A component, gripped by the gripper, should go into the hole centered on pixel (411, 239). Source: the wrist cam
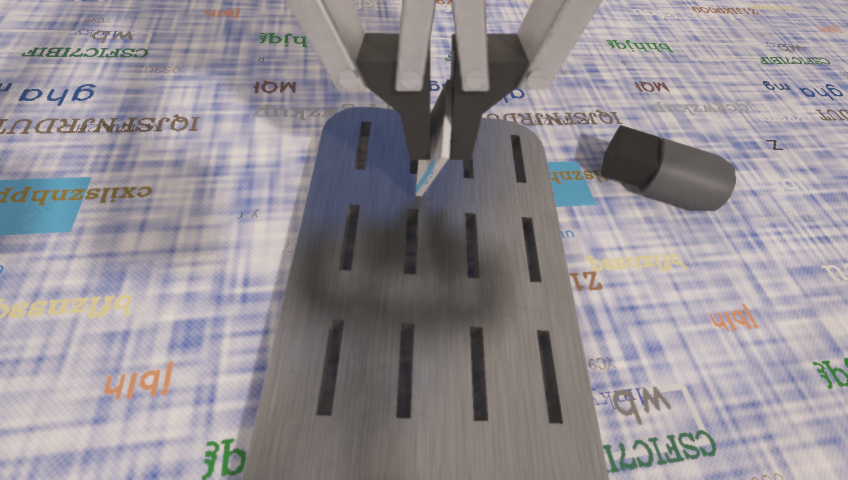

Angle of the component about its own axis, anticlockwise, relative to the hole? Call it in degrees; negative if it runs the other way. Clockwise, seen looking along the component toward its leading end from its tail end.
0
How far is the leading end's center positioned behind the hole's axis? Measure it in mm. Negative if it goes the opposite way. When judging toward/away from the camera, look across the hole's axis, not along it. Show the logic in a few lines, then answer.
Leading end at [421, 163], hole at [411, 239]
Gap along the axis ≈ 7.5 mm
Pushed straight in, it lands at [419, 178]
Its miss has a component of 61.6 px away from the viewer
Scale that way ≈ 2.28 px/mm
Offset = 61.6 / 2.28 = 27.0 mm
So: 27.0
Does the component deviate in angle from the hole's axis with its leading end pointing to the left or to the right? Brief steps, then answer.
Leading end at [421, 163]
30 mm back along its center line: [446, 120]
If it were straight, that would be at [430, 90]
The difference has a component of 19.4 px to the right
At about 3.53 px/mm, that's 19.4 / 3.53 = 5.5 mm
Its tail end leans asin(5.5 / 30) = 11° that way, so its leading end points to the left
So: left
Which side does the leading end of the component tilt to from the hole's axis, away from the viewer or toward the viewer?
away
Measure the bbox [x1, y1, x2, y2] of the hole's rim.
[403, 208, 418, 274]
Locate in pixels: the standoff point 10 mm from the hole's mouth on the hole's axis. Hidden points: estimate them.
[413, 221]
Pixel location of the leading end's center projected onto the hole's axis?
[413, 226]
